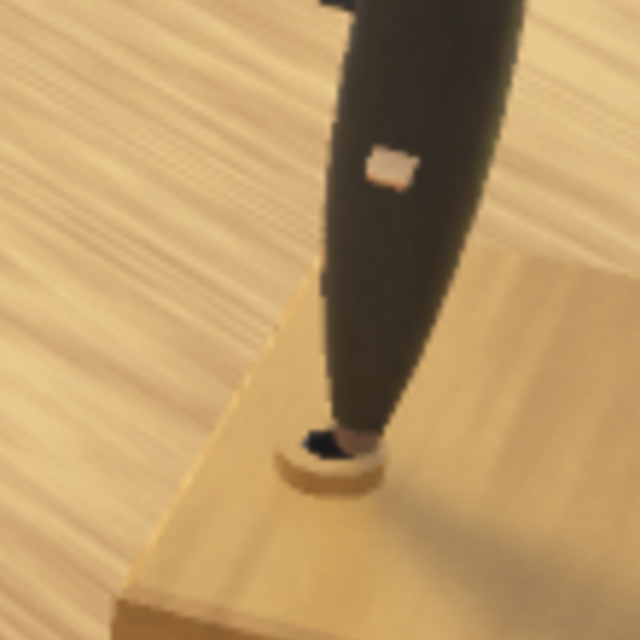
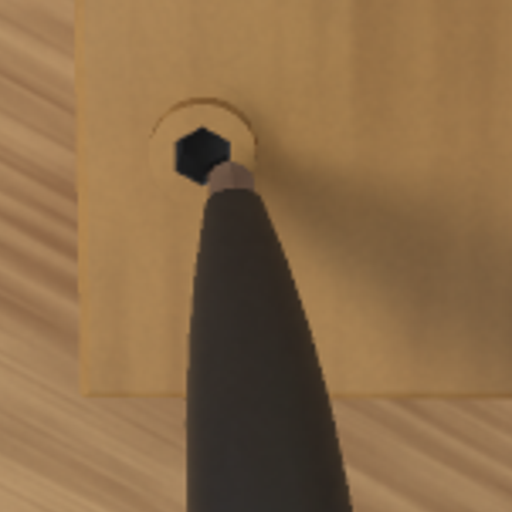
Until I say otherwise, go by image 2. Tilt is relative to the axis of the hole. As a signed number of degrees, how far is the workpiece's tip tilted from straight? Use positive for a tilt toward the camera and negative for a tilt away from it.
+20°

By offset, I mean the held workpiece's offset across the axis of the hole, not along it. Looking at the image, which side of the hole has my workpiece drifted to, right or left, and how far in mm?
Right, 2.4 mm

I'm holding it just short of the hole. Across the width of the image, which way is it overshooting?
To the right.

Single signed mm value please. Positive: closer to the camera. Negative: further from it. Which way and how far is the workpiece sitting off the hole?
-0.7

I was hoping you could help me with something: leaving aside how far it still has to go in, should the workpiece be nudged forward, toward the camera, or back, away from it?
forward

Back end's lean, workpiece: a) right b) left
a
